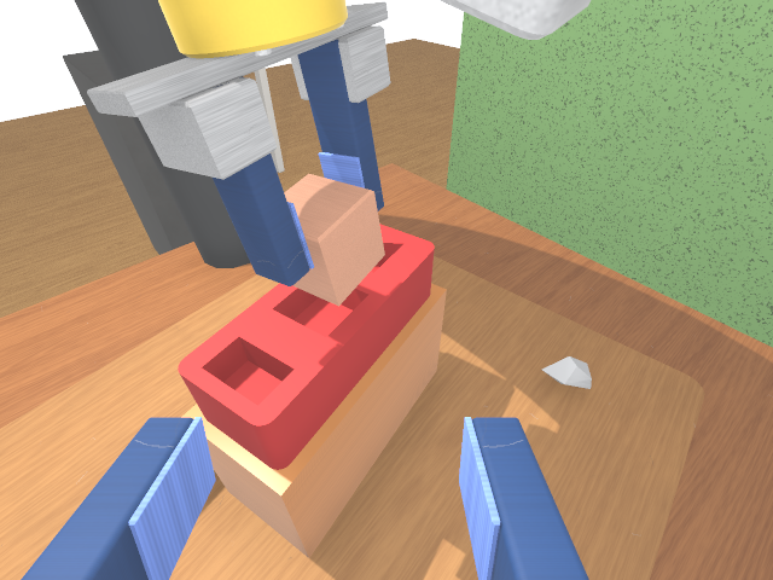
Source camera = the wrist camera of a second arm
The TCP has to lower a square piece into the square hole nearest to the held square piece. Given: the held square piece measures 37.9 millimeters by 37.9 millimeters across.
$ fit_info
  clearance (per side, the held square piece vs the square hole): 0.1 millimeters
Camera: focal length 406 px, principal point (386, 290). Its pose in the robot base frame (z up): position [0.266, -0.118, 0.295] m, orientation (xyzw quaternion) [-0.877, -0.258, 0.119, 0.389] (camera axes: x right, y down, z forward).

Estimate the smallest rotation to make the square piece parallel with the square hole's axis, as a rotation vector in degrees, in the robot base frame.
[-7, 3, 0]

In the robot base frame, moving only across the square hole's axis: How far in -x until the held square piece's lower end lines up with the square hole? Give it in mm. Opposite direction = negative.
12.1

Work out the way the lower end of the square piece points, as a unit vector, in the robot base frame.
[0.05, 0.13, -0.99]

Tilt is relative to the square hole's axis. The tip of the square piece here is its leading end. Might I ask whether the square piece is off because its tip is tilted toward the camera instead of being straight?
No

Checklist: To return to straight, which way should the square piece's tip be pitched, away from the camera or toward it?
The tip should be pitched 3° toward the camera.

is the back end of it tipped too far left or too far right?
left

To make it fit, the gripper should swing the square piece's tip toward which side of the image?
Left

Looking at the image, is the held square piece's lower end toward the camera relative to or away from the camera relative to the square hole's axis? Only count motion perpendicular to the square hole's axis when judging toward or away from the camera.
toward

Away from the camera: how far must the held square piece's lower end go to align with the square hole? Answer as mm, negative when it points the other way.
8.8
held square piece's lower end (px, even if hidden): (332, 268)
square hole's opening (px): (321, 301)
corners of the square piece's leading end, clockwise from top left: (283, 280), (327, 238), (382, 257), (339, 305)
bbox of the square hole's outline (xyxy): [272, 271, 369, 337]
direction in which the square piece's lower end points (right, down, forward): [0.12, 0.68, 0.72]
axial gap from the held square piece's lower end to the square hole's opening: 29.0 mm
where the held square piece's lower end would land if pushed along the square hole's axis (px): (338, 310)
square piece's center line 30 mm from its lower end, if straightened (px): (326, 216)
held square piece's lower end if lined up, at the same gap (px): (314, 260)
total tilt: 8°
